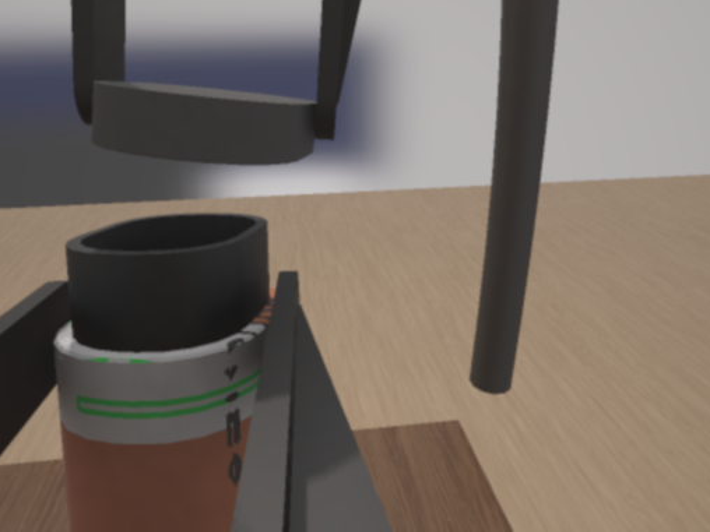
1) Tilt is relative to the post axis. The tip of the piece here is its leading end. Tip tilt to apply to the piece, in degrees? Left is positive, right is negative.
-6.2°

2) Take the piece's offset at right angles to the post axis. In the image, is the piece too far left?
No

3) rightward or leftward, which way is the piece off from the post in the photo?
rightward

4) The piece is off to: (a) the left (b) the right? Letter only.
b

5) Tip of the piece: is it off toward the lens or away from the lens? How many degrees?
Away from the lens, 4.2°

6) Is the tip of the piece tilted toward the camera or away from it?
away

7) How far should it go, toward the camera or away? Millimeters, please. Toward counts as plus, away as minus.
-3.8 mm

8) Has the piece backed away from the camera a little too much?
No

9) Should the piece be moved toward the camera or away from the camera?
away from the camera
